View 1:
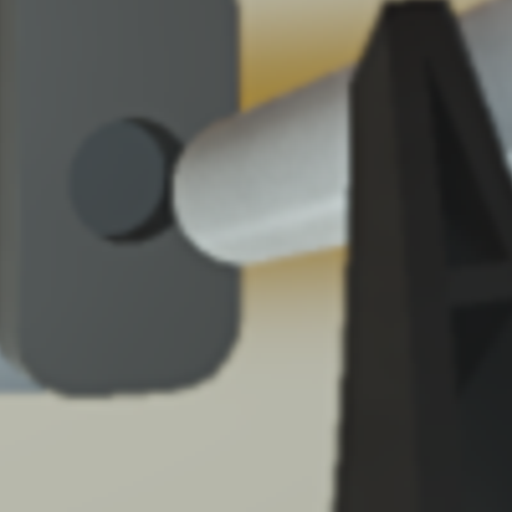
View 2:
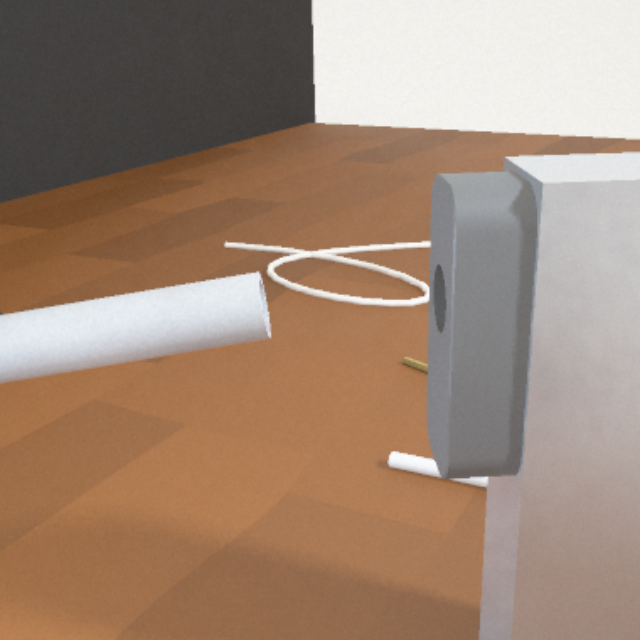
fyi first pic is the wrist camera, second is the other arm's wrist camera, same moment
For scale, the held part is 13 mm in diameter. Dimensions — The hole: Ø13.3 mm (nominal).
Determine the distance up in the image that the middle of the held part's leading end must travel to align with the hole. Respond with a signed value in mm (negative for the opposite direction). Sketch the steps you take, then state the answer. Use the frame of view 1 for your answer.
Tip at [245, 189], hole at [130, 180]
Gap along the axis ≈ 33.8 mm
Pushed straight in, it lands at [144, 176]
Its miss has a component of 2.9 px up in the image
Scale that way ≈ 9.46 px/mm
Offset = 2.9 / 9.46 = 0.3 mm
Final answer: -0.3
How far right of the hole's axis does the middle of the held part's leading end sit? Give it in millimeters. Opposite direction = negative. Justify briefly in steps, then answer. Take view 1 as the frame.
Tip at [245, 189], hole at [130, 180]
Gap along the axis ≈ 33.8 mm
Pushed straight in, it lands at [144, 176]
Its miss has a component of 13.9 px right
Scale that way ≈ 9.4 px/mm
Offset = 13.9 / 9.4 = 1.5 mm
Final answer: +1.5
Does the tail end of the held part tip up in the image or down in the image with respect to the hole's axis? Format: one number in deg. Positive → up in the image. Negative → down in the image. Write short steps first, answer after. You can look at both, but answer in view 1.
Tip at [245, 189]
50 mm back along its center line: [499, 104]
If it were straight, that would be at [490, 213]
The difference has a component of 107.0 px up in the image
At about 15.78 px/mm, that's 107.0 / 15.78 = 6.8 mm
Its tail end leans asin(6.8 / 50) = 8° that way, so its tip points down in the image
Final answer: +8
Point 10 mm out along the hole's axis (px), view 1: [156, 184]
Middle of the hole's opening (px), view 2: [439, 298]
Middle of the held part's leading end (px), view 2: [264, 305]
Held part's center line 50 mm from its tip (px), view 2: [10, 347]
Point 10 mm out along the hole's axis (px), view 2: [388, 301]
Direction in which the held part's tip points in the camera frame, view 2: [0.99, -0.16, -0.01]
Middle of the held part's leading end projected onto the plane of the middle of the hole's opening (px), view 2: [438, 298]
